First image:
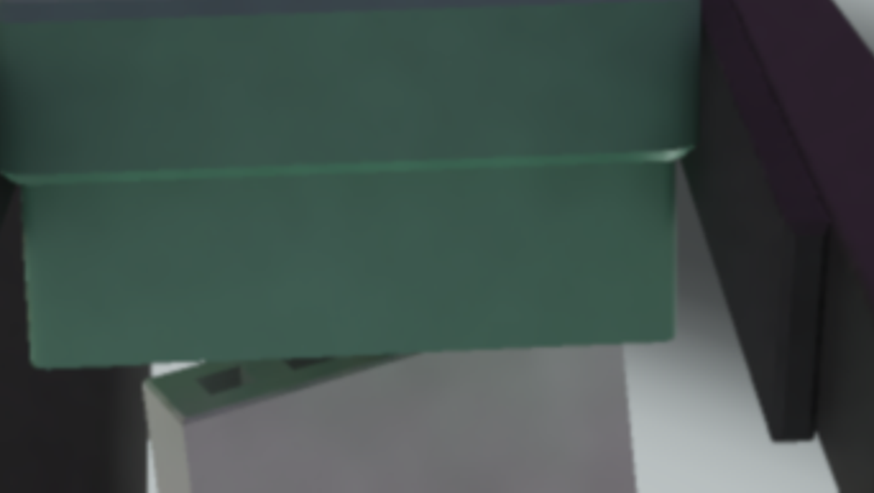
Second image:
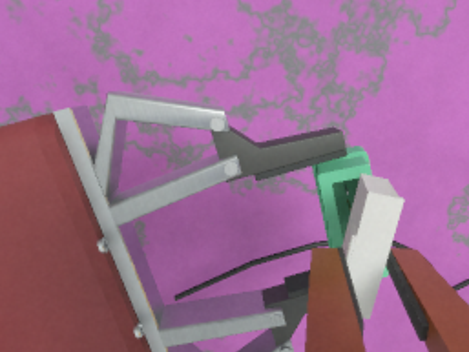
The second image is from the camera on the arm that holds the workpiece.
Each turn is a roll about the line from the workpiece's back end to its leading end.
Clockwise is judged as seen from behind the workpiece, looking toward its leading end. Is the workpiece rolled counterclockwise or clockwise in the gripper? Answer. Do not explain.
Clockwise
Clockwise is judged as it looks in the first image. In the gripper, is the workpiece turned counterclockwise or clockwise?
Counterclockwise
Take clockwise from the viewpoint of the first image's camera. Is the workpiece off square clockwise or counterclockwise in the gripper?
Counterclockwise
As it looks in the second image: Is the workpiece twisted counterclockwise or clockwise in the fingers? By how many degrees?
Clockwise, 11°
